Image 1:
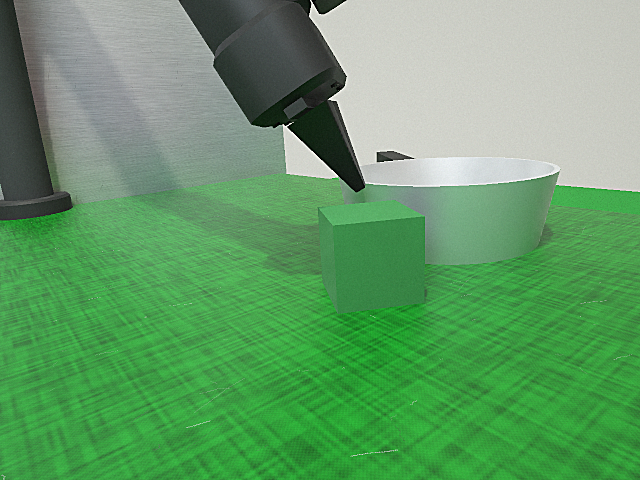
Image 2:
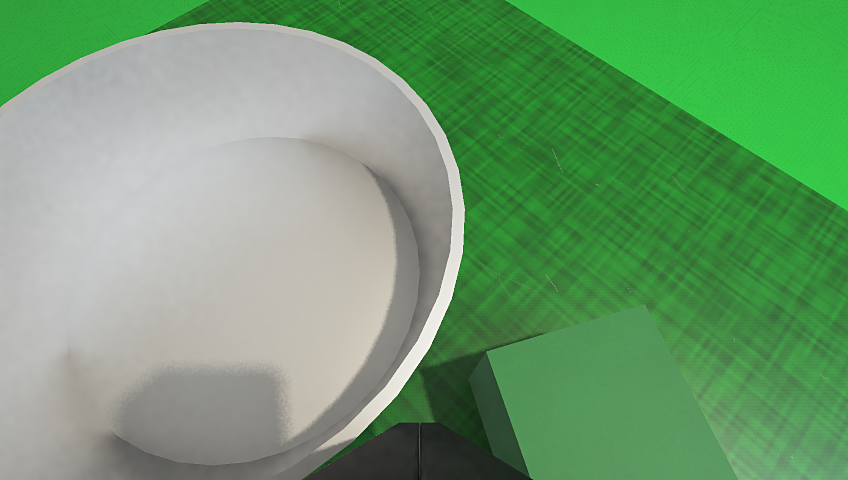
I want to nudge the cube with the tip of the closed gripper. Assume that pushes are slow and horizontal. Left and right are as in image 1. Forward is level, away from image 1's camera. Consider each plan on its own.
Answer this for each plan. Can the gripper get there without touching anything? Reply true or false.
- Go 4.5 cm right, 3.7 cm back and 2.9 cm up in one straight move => true
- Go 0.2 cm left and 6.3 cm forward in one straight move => false
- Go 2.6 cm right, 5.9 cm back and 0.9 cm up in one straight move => true
